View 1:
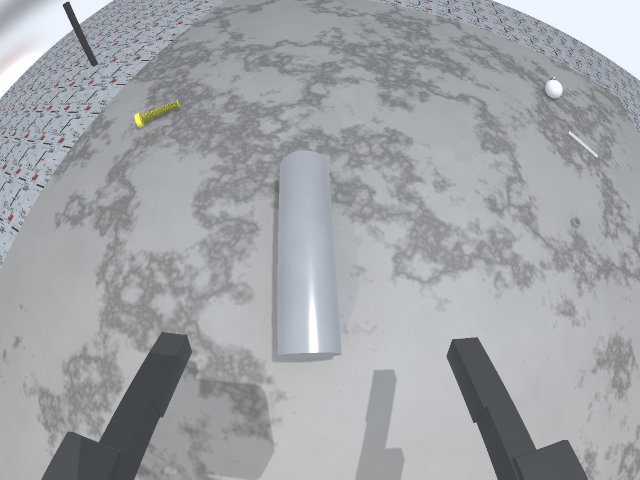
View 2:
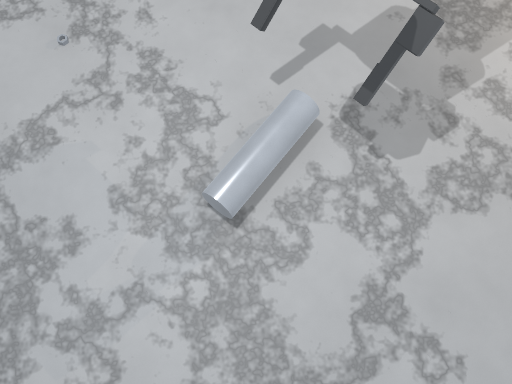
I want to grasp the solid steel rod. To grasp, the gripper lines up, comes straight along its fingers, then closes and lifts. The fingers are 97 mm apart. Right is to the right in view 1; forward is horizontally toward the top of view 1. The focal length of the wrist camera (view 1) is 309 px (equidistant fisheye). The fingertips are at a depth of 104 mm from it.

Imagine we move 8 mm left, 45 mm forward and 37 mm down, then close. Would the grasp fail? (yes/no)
yes

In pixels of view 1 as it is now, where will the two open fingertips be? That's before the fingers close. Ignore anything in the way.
(213, 268) and (396, 272)

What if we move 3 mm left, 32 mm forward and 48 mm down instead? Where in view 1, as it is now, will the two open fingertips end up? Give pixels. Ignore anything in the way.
(225, 297) and (404, 301)

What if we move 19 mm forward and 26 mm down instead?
(215, 312) and (423, 315)

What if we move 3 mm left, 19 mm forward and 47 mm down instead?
(222, 320) and (406, 324)

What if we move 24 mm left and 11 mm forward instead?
(141, 311) and (386, 323)

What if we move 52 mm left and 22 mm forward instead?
(97, 281) and (308, 294)

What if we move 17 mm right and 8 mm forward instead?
(235, 325) and (485, 322)

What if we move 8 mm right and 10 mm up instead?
(200, 341) and (480, 341)
